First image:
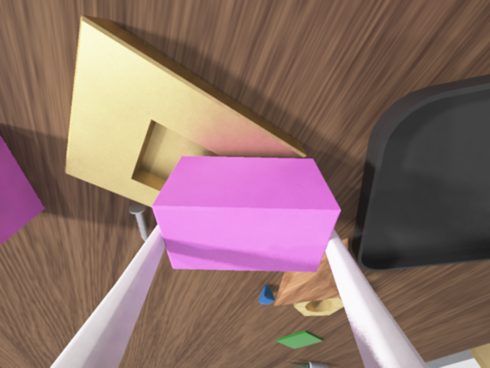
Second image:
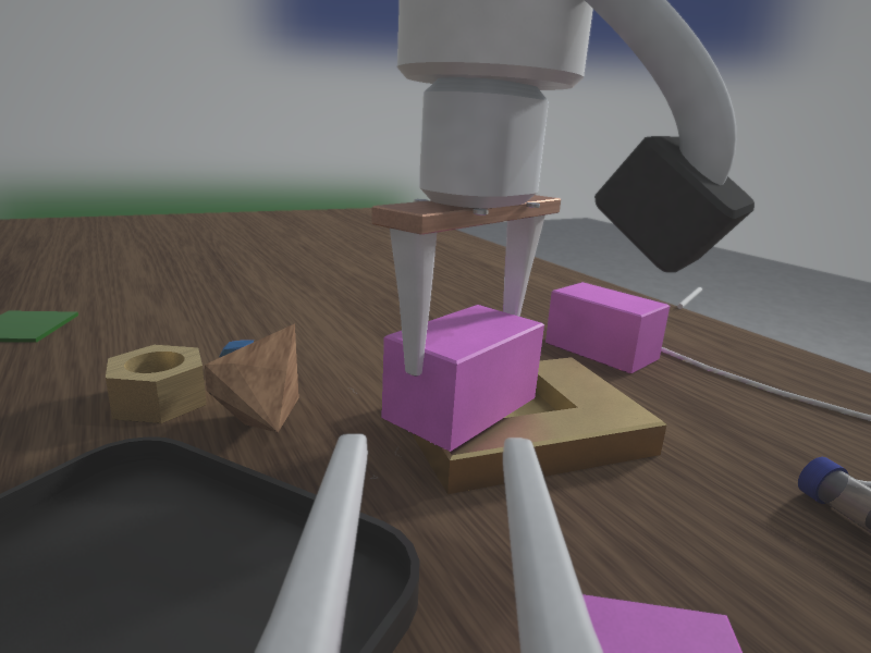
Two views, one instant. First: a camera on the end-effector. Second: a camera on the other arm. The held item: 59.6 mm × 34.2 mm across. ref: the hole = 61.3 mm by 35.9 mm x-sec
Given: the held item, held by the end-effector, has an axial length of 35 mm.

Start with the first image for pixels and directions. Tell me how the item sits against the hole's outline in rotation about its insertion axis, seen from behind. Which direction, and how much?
Counterclockwise, 30.8 degrees
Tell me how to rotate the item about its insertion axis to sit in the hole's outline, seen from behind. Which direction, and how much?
Clockwise, 30.8 degrees
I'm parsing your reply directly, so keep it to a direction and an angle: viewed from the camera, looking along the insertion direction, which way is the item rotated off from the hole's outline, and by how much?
counterclockwise 30.8°
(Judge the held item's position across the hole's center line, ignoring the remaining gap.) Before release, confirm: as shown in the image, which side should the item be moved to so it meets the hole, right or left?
Left
